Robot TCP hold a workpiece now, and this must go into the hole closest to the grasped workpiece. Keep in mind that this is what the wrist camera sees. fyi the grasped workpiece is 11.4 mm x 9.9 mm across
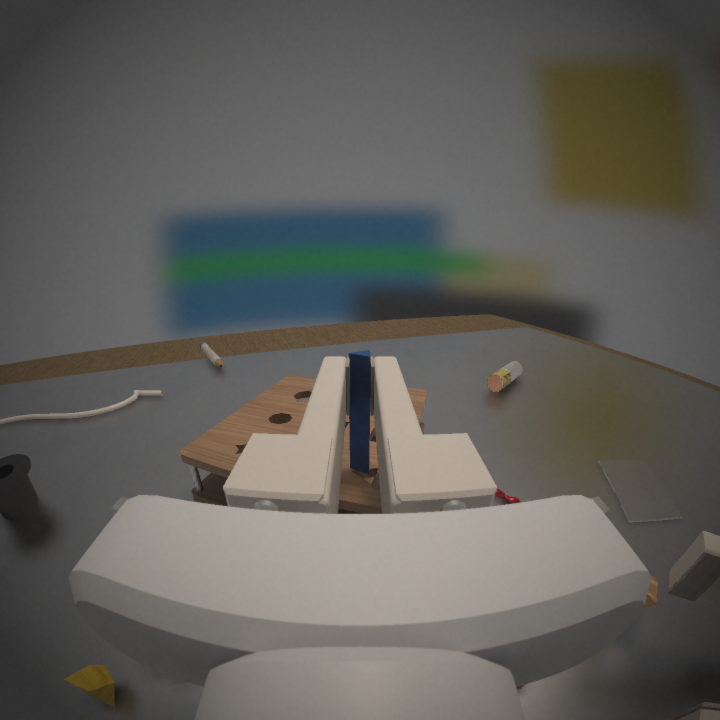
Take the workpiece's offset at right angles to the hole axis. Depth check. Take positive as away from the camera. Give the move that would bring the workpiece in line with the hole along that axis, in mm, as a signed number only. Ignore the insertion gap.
-4.9
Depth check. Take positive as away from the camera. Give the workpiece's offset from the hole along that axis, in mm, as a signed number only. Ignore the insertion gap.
+4.9
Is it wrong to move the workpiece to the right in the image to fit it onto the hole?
No
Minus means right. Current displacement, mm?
2.5 mm
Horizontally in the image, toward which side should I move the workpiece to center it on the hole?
The right.
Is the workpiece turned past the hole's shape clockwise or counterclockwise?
counterclockwise
